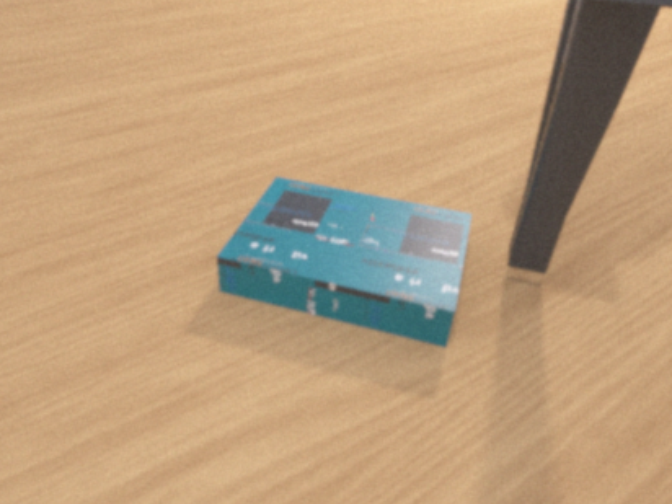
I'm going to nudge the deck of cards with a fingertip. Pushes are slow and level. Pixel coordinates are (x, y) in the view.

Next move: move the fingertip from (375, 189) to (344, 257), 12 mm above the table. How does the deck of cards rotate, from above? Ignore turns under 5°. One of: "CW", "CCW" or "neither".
neither
